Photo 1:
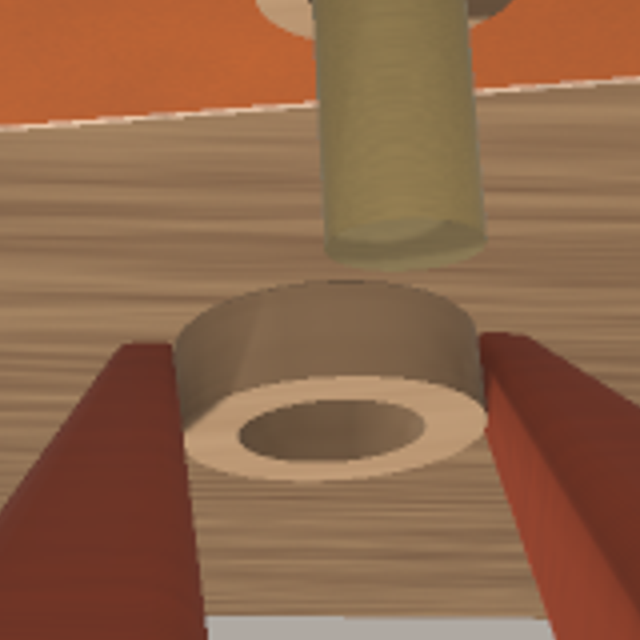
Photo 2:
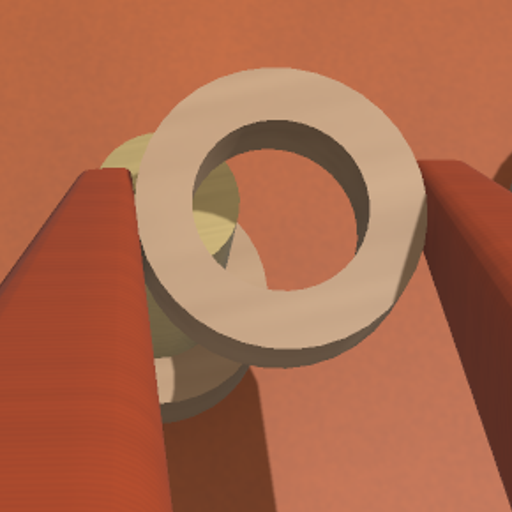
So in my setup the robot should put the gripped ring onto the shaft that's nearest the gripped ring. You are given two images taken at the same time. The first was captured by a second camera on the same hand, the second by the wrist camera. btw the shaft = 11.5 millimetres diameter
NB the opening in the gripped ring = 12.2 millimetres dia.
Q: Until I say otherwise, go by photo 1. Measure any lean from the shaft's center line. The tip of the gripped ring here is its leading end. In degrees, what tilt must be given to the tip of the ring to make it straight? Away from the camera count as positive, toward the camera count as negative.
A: -6°
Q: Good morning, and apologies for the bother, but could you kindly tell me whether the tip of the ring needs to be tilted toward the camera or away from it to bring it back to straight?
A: Toward
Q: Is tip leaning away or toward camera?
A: away
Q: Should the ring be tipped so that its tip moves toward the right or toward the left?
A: Its tip should move toward the right.
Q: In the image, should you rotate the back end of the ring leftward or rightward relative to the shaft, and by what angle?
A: Leftward, 2°
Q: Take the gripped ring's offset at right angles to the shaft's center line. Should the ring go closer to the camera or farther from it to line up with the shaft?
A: Farther
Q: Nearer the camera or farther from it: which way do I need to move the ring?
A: Farther from it.
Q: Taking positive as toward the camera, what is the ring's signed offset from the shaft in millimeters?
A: +7 mm
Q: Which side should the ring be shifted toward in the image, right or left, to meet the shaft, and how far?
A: Right, 6 mm
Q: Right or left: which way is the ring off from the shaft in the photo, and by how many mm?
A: Left, 6 mm
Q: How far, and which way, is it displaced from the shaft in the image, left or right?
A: 6 mm left
